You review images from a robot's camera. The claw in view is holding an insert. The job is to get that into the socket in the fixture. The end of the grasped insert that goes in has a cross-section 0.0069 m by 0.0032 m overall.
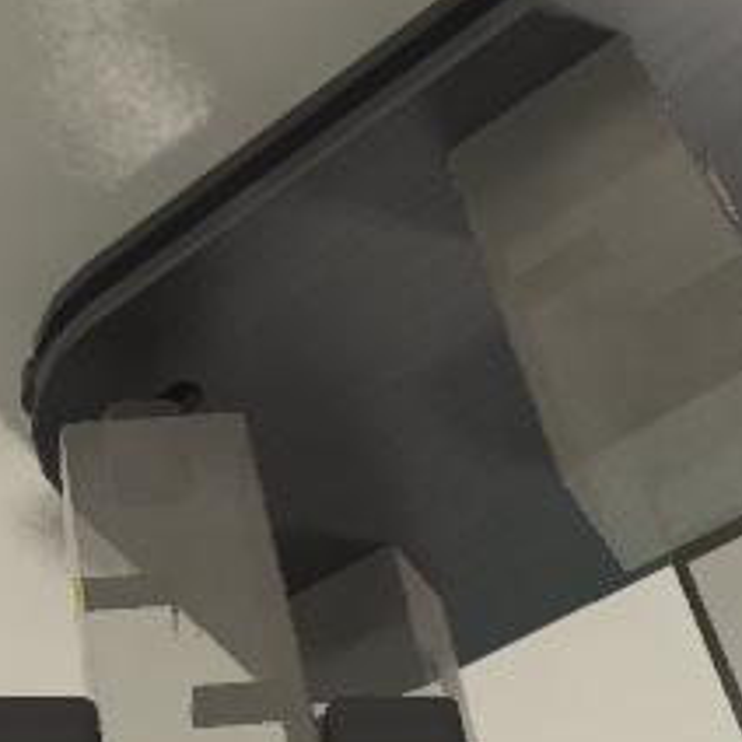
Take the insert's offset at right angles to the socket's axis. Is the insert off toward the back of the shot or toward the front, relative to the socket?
Toward the front
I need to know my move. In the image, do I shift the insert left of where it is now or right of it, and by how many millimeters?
Right of it, 2.5 mm
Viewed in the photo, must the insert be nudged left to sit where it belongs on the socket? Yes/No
No
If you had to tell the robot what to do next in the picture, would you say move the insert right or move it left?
I'd say move it right.
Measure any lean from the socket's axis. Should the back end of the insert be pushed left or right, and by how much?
Left, 4°
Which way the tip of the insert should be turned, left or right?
It should be turned to the right.
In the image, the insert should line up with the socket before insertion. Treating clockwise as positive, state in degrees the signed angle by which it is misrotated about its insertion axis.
+39°
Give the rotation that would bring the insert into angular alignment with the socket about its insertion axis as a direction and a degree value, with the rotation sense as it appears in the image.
anticlockwise 39 deg
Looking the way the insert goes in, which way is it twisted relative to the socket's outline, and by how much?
Clockwise, 39°
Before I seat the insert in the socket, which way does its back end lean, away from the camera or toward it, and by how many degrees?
Away from the camera, by 5 degrees.
